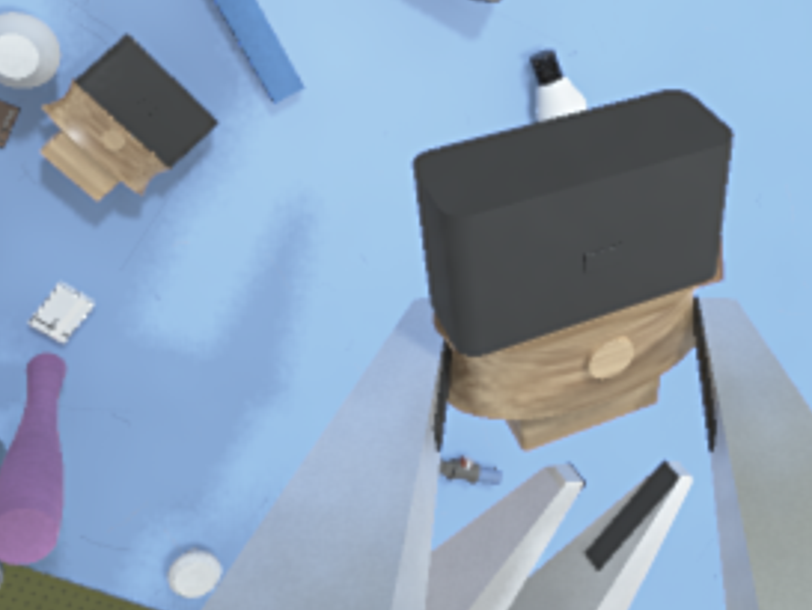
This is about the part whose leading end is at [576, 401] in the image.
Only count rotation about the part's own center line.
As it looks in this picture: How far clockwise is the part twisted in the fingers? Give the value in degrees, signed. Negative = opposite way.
-26
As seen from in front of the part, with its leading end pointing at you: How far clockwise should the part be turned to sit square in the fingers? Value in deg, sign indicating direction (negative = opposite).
-26
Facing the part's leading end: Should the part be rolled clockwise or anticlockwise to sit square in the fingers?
anticlockwise
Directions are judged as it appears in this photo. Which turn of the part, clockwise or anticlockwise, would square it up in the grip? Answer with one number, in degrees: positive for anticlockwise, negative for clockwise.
-26
